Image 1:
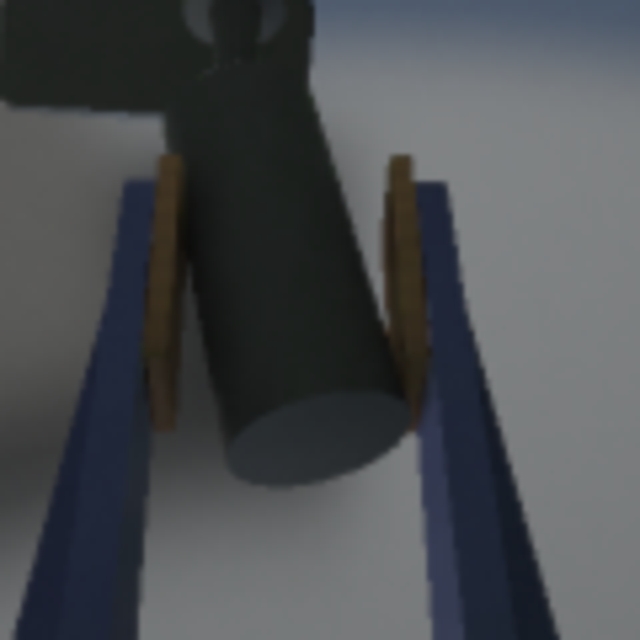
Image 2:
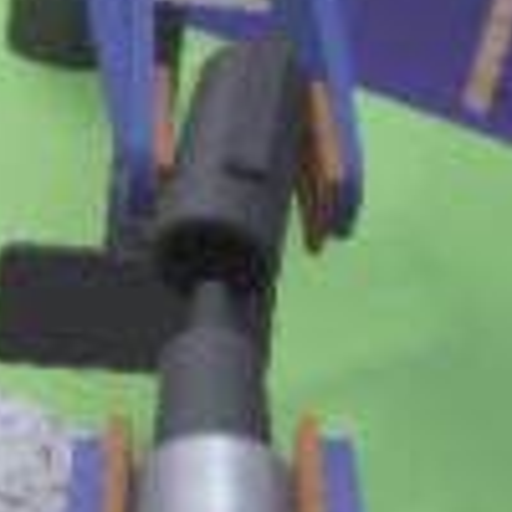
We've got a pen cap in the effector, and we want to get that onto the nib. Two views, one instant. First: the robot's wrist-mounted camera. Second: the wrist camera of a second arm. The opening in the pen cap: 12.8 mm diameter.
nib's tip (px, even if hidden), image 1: [237, 82]
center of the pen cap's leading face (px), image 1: [237, 112]
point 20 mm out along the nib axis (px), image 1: [242, 246]
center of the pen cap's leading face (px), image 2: [211, 267]
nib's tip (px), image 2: [211, 293]
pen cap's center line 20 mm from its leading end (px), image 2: [236, 159]
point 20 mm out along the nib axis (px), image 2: [211, 176]
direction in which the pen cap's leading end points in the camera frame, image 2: [-0.17, 0.65, -0.74]
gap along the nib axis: 4 mm
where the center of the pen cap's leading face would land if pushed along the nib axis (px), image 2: [211, 292]
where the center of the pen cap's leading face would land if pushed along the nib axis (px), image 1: [236, 83]
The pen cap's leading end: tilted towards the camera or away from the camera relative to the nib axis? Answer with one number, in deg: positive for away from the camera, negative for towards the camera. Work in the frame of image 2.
-1
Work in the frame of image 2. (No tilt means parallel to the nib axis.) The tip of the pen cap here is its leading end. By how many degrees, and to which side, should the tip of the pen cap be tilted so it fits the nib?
10° to the right
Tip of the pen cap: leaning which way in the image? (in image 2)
Left
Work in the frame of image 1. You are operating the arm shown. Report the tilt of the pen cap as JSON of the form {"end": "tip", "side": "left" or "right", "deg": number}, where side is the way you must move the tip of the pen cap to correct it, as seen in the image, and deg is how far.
{"end": "tip", "side": "right", "deg": 10}
